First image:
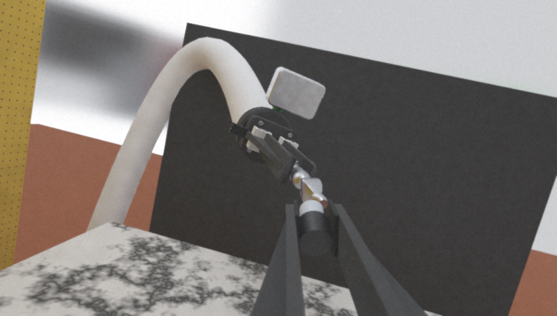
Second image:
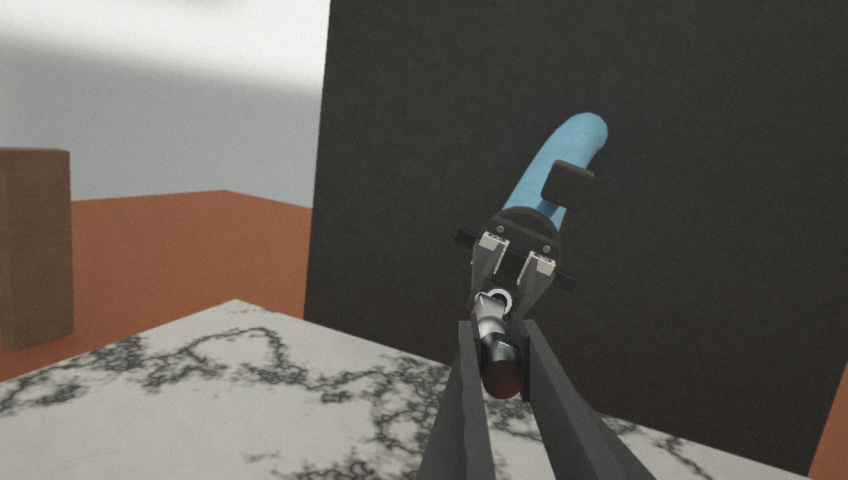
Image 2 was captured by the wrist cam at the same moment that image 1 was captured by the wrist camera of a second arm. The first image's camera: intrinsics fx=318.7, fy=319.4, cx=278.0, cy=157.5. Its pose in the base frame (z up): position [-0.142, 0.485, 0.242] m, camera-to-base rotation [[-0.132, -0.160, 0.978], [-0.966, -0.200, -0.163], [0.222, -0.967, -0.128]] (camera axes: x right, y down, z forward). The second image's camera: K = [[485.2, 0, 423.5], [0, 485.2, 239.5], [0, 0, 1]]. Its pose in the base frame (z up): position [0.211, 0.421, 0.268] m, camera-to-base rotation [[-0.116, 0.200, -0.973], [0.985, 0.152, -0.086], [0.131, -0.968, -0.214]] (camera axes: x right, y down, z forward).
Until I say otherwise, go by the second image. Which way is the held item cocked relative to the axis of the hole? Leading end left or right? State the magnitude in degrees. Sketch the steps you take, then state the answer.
Leading end at (481, 298)
50 mm back along its center line: (493, 342)
If it were straight, that would be at (481, 292)
The difference has a component of 10.9 px right
At about 3.13 px/mm, that's 10.9 / 3.13 = 3.5 mm
Its tail end leans asin(3.5 / 50) = 4° that way, so its leading end points left
Answer: left, 4 degrees
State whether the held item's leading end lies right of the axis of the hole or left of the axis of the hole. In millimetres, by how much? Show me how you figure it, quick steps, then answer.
Leading end at (481, 298), hole at (498, 302)
Gap along the axis ≈ 6.3 mm
Pushed straight in, it lands at (482, 299)
Its miss has a component of 16.1 px left
Scale that way ≈ 2.32 px/mm
Offset = 16.1 / 2.32 = 6.9 mm
Answer: left, 6.9 mm
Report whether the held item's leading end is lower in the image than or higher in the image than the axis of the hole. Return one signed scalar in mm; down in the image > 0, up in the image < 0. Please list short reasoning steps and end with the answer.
Leading end at (481, 298), hole at (498, 302)
Gap along the axis ≈ 6.3 mm
Pushed straight in, it lands at (482, 299)
Its miss has a component of 3.3 px up in the image
Scale that way ≈ 2.32 px/mm
Offset = 3.3 / 2.32 = 1.4 mm
Answer: -1.4
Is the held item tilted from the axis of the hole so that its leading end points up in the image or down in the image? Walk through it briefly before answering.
Leading end at (481, 298)
50 mm back along its center line: (493, 342)
If it were straight, that would be at (481, 292)
The difference has a component of 49.2 px down in the image
At about 3.15 px/mm, that's 49.2 / 3.15 = 15.6 mm
Its tail end leans asin(15.6 / 50) = 18° that way, so its leading end points up in the image
Answer: up
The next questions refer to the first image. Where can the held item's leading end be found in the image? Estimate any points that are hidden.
(323, 204)
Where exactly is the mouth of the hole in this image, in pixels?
(311, 209)
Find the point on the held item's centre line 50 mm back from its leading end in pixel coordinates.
(299, 177)
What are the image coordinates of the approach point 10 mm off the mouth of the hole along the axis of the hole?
(309, 197)
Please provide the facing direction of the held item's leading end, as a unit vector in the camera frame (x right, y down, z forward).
[0.18, 0.22, -0.96]
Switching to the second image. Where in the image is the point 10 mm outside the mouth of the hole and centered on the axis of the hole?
(498, 301)
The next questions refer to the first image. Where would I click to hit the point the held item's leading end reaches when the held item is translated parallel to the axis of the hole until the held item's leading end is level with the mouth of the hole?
(324, 211)
